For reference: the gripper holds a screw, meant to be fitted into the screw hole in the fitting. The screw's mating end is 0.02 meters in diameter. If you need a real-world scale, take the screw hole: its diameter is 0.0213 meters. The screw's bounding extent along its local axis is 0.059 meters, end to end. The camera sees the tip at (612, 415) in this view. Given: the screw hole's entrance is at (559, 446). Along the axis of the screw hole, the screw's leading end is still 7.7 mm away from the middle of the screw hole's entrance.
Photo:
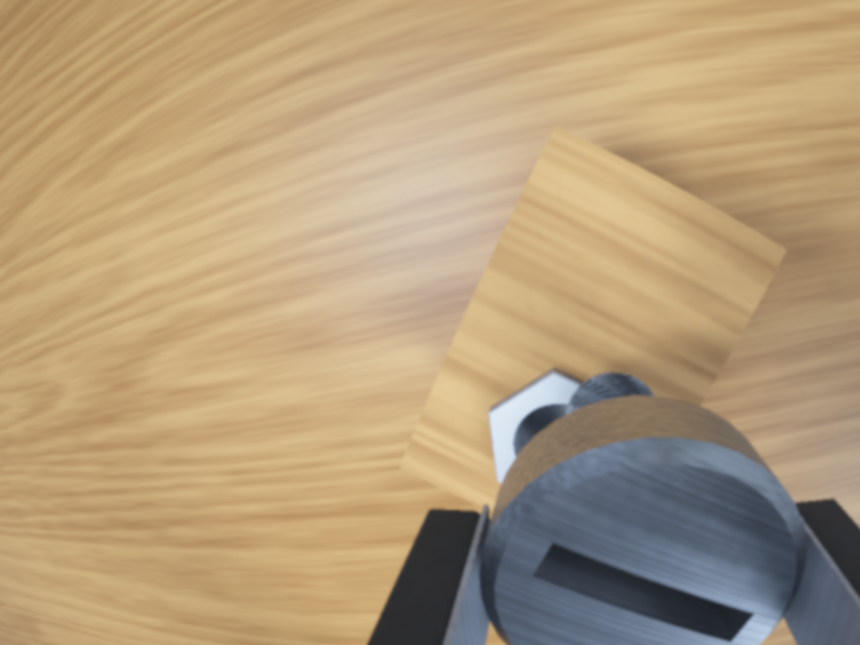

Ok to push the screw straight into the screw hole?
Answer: No. Move the screw 11.6 mm left and 11.1 mm farther from the camera. Then slide it straight in.

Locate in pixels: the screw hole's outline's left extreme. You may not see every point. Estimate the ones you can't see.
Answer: (513, 445)

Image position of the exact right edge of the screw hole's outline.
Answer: (605, 447)

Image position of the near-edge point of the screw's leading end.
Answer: (613, 373)

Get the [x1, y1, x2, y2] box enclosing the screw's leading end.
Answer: [569, 373, 654, 454]

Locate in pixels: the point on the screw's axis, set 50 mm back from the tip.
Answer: (640, 553)

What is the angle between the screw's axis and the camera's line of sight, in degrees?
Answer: 21°

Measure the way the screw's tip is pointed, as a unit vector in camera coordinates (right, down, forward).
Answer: [0.00, -0.20, 0.98]

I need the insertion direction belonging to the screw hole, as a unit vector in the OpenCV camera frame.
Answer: [0.03, -0.24, 0.97]

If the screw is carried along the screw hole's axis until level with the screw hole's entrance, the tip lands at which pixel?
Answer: (610, 402)

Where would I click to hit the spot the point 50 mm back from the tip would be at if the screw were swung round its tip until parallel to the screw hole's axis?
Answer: (628, 563)
